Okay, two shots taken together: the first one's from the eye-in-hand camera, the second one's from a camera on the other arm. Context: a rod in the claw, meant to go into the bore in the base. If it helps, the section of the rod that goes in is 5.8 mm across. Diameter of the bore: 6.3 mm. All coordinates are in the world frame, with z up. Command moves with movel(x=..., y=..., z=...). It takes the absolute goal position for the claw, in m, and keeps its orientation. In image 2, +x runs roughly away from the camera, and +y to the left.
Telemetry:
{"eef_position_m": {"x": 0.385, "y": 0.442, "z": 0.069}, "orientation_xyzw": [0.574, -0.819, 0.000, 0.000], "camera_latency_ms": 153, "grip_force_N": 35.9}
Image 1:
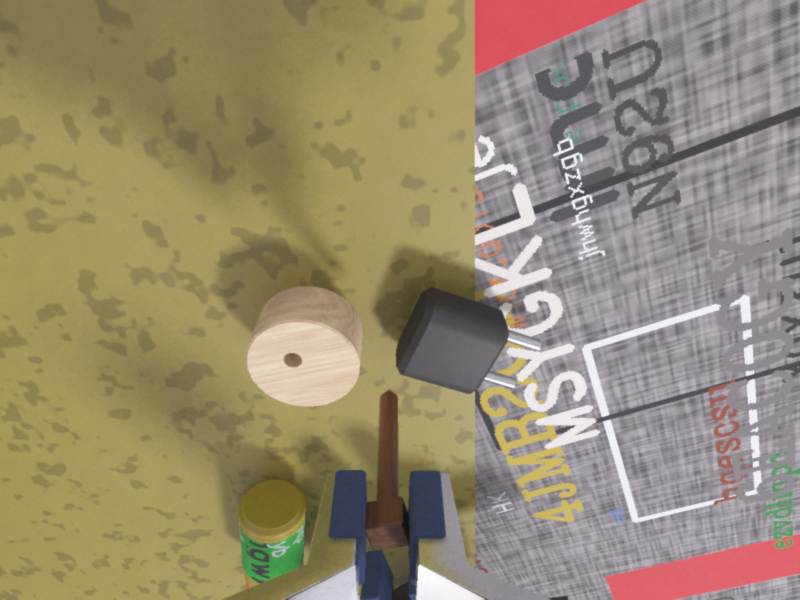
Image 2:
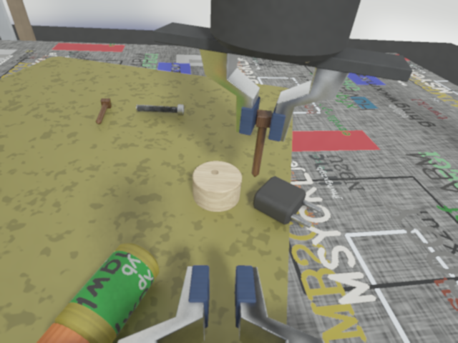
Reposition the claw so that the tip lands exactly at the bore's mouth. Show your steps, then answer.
Now at {"x": 0.385, "y": 0.442, "z": 0.069}
Move by {"x": 0.016, "y": 0.028, "z": -0.009}
x: 0.385 + 0.016 = 0.401
y: 0.442 + 0.028 = 0.470
z: 0.069 - 0.009 = 0.060
=> movel(x=0.401, y=0.470, z=0.060)
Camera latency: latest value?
153 ms
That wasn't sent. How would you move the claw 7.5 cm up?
movel(x=0.385, y=0.442, z=0.144)
